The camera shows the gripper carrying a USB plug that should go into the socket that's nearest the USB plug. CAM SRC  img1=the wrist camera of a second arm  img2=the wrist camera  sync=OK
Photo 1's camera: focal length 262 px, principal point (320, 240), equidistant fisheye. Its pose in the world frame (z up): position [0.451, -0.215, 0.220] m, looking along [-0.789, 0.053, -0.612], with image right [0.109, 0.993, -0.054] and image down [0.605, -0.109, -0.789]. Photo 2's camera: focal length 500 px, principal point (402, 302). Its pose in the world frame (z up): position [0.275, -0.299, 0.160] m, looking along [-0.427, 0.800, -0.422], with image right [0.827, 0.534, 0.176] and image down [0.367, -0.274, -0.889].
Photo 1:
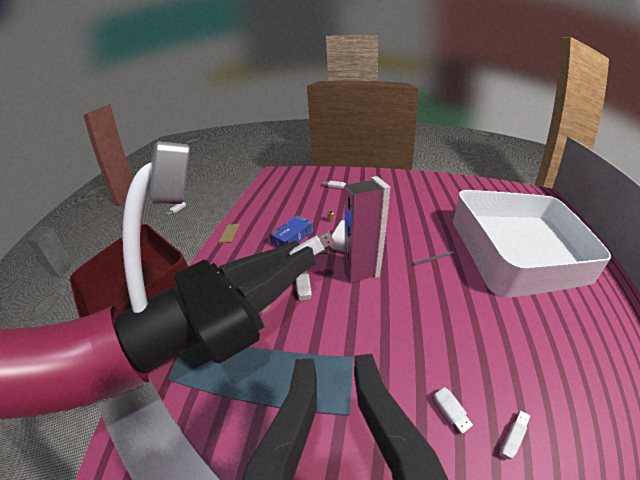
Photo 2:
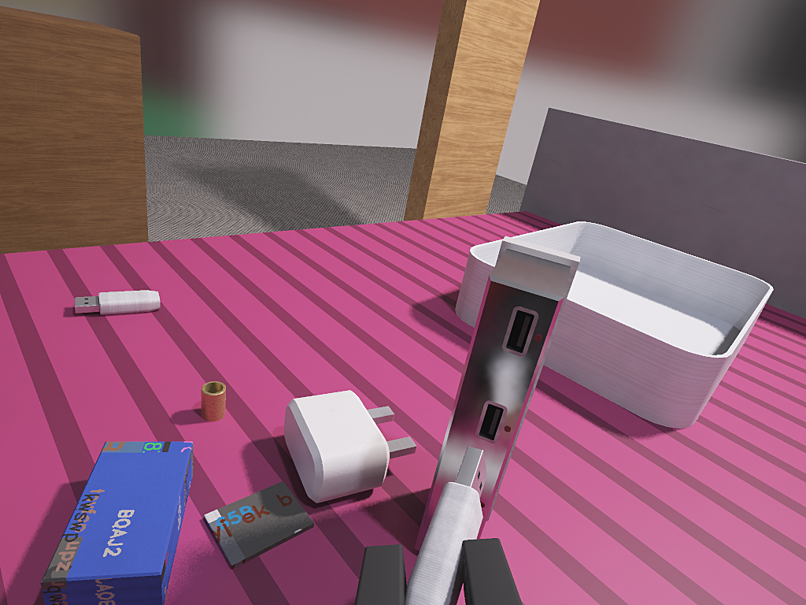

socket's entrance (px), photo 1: (348, 231)
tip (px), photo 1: (331, 236)
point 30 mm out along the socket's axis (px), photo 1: (319, 238)
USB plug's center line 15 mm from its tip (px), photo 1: (318, 244)
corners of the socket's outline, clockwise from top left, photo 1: (347, 225), (349, 227), (349, 237), (347, 235)
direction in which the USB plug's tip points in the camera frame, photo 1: [0.87, -0.49, 0.00]
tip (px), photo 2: (477, 460)
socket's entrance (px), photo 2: (491, 422)
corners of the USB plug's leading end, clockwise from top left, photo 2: (467, 445), (483, 449), (487, 474), (472, 470)
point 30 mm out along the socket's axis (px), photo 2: (467, 487)
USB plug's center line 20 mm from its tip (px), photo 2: (454, 528)
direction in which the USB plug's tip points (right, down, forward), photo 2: [0.39, -0.63, 0.68]
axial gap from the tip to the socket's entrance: 18.0 mm
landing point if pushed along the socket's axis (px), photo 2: (490, 424)
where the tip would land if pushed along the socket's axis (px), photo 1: (348, 232)
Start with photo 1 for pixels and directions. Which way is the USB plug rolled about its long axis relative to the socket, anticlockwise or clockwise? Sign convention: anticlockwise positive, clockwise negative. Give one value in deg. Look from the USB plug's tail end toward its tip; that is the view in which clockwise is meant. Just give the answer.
15
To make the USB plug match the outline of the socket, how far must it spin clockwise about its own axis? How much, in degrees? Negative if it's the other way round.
15
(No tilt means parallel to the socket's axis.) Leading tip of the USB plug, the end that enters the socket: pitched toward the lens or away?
Toward the lens
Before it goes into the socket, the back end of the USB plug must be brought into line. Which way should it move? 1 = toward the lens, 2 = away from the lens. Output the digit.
1
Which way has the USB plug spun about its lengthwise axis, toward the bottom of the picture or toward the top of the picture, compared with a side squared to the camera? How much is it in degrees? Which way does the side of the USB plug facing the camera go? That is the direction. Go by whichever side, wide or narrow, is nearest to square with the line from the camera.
Hard to tell from this view: probably between 16 degrees down and 54 degrees down. I'd look again from closer, or from another side.
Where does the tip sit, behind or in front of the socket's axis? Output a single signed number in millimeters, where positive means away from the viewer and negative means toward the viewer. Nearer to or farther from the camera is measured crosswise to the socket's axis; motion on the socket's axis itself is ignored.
0.4
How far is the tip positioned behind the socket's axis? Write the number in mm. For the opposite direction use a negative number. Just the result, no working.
0.4
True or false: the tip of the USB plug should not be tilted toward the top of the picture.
True
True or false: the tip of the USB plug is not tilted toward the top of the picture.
False
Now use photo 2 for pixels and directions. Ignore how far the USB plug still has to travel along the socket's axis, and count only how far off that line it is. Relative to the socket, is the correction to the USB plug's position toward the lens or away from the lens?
Toward the lens
